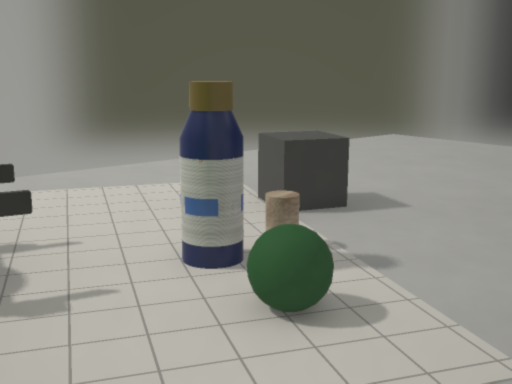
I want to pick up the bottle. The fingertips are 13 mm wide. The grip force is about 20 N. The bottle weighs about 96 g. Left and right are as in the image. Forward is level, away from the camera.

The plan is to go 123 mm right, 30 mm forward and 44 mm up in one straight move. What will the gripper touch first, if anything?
Nothing
